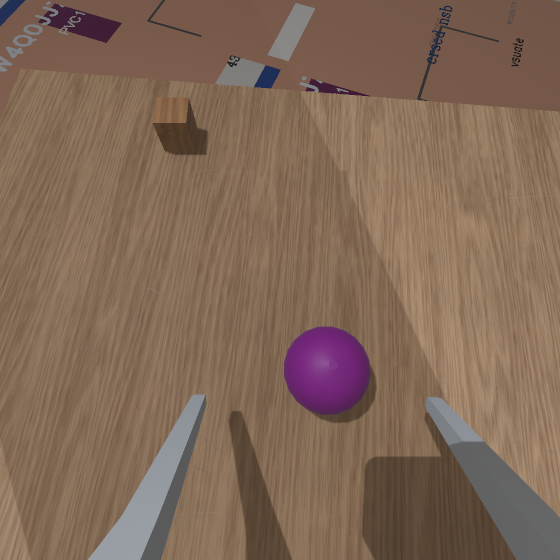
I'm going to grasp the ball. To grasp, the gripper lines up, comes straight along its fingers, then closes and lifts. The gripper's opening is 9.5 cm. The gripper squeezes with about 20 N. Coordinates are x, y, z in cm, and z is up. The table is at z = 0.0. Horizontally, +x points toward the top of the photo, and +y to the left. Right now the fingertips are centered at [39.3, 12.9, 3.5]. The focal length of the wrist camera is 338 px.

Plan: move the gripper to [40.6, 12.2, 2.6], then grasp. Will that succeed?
Yes
